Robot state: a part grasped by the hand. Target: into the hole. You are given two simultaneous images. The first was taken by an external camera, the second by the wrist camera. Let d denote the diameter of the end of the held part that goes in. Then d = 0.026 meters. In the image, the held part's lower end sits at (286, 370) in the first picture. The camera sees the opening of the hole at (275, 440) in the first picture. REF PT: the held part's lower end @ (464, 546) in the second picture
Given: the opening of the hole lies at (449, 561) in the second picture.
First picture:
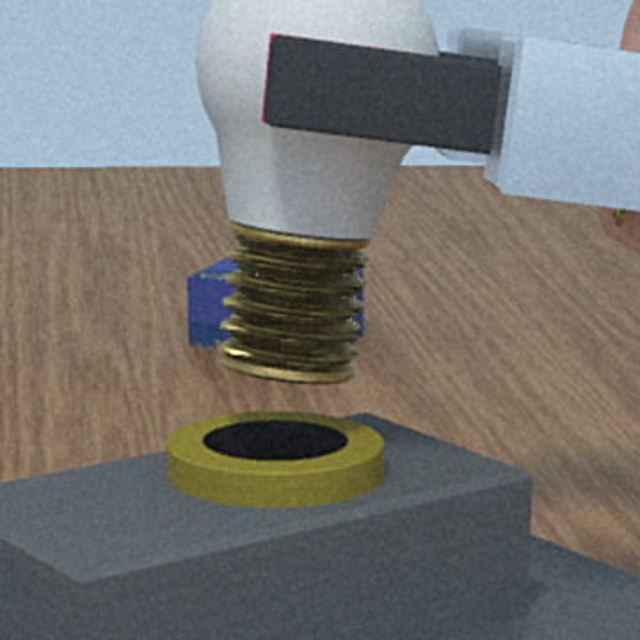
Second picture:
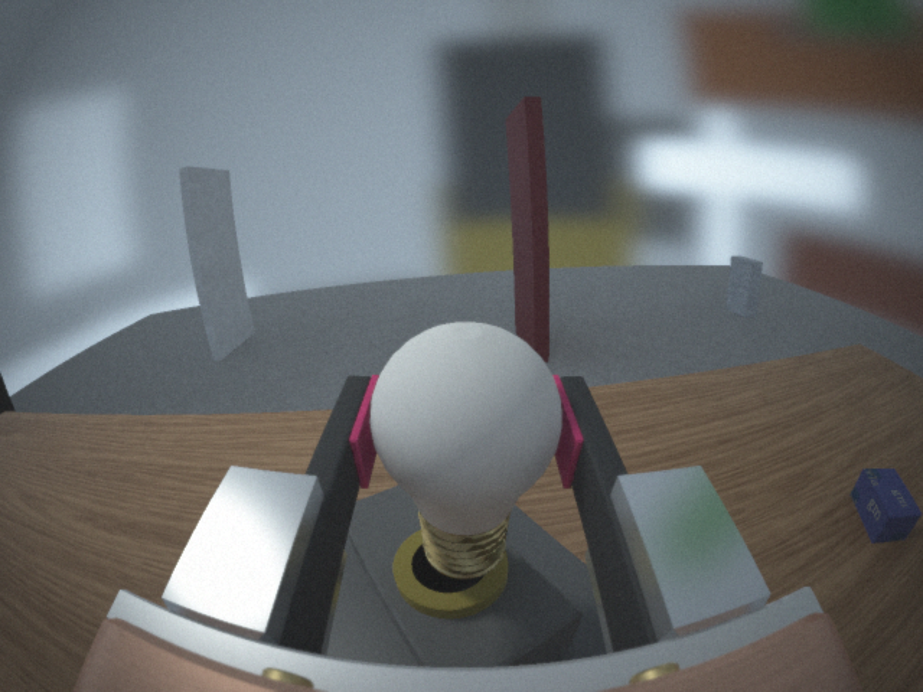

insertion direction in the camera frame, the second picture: [0.07, 0.93, 0.36]
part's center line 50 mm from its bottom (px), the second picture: (465, 428)
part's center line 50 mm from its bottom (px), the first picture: (316, 86)
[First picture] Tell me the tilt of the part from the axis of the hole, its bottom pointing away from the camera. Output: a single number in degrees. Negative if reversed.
-4
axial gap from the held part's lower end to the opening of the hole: 11.4 mm
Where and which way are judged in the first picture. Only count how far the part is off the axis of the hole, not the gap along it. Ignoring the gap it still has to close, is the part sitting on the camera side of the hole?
No
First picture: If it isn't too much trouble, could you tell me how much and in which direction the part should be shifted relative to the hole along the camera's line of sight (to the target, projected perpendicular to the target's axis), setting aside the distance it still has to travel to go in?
5.7 mm toward the camera
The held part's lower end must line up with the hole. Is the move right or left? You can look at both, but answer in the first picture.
left
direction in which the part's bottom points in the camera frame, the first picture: [-0.14, 0.94, 0.31]
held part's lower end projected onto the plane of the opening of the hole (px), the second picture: (466, 566)
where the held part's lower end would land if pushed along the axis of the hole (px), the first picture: (286, 431)
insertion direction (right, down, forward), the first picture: [-0.03, 0.92, 0.40]
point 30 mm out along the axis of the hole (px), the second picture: (441, 501)
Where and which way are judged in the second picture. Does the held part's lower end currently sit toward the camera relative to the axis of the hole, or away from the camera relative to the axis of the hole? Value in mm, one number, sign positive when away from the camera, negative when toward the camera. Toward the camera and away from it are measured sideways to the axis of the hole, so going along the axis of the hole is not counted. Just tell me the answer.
-2.9
